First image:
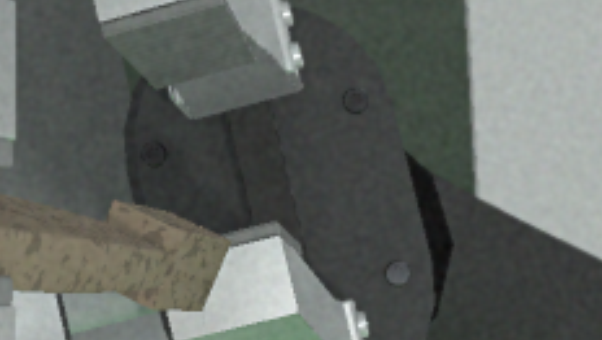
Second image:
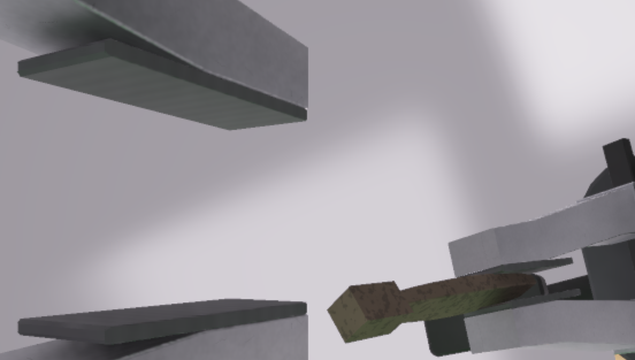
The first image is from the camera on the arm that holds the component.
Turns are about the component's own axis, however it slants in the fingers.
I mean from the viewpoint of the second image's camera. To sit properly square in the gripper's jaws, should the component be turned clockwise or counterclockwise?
clockwise
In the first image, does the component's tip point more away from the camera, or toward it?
away
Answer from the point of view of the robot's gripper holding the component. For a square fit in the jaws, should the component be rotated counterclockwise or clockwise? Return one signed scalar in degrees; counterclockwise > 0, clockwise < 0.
24
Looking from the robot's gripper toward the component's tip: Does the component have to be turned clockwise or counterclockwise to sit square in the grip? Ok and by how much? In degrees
counterclockwise, 24°
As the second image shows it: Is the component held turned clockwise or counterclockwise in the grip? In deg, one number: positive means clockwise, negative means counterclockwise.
-24
